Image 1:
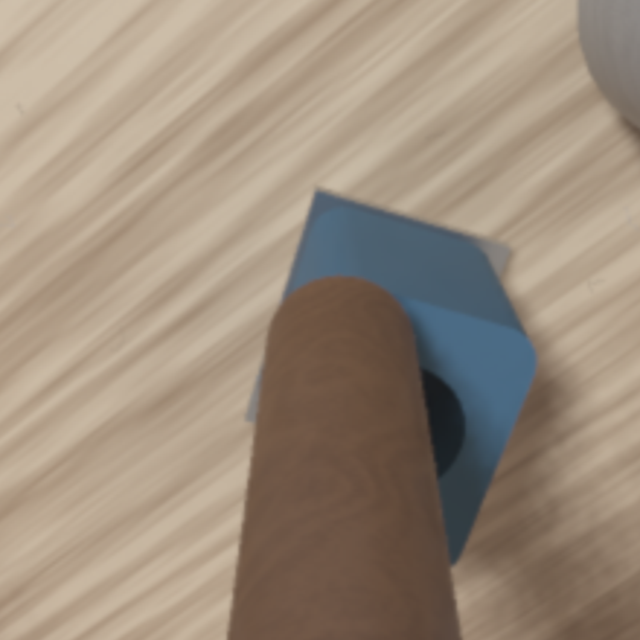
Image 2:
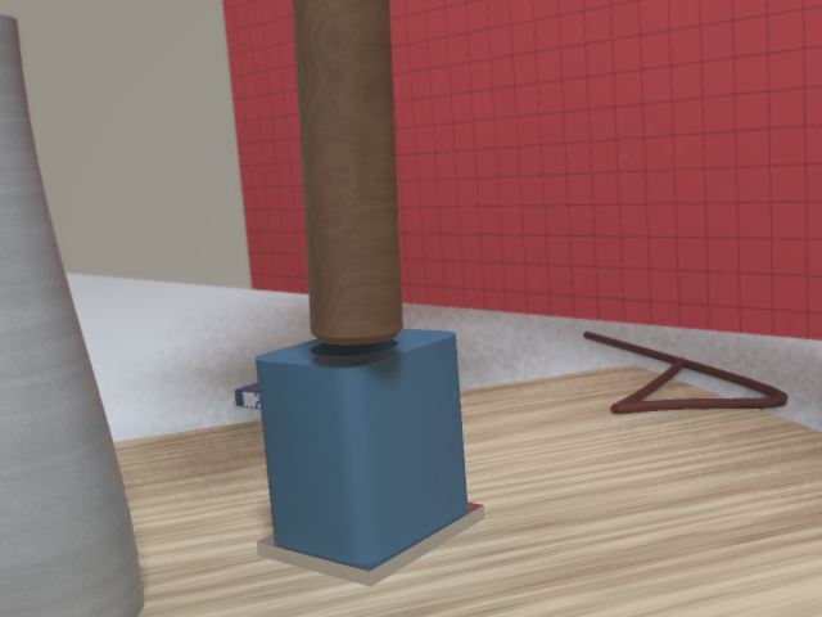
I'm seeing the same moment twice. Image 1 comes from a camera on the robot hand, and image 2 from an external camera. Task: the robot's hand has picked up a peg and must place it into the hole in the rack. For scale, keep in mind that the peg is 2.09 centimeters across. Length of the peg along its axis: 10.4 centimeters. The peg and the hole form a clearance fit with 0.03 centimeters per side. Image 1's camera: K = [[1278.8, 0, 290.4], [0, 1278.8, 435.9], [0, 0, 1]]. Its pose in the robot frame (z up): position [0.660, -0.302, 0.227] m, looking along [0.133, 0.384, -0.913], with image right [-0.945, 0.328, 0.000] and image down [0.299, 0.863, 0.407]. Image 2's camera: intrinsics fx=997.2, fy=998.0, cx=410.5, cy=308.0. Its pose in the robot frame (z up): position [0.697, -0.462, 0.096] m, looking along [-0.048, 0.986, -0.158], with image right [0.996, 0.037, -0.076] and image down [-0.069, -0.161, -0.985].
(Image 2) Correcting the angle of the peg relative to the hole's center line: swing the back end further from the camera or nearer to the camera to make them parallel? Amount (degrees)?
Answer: 0 deg

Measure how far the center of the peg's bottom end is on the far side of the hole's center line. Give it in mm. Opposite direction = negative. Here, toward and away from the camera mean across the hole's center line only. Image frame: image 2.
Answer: -18.4

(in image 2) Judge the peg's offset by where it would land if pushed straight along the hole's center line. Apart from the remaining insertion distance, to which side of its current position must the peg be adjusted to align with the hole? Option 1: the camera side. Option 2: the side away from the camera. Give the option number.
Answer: 2

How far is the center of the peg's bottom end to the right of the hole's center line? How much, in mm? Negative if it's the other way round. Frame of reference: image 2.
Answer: +0.9
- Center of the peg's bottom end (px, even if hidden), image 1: (340, 341)
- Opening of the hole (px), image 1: (394, 430)
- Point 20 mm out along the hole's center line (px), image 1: (405, 488)
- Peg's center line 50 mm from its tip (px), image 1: (342, 509)
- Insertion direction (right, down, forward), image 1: [0.00, -0.41, 0.91]
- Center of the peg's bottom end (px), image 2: (357, 337)
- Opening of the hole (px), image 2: (354, 346)
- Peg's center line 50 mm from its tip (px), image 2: (346, 113)
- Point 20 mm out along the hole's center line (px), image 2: (347, 265)
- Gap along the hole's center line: 5.5 mm
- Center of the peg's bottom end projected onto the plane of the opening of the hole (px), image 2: (359, 361)
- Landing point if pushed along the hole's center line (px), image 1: (338, 328)

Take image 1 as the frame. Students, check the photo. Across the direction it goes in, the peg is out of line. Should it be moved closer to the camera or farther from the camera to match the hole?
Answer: Farther

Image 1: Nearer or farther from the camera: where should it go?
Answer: farther
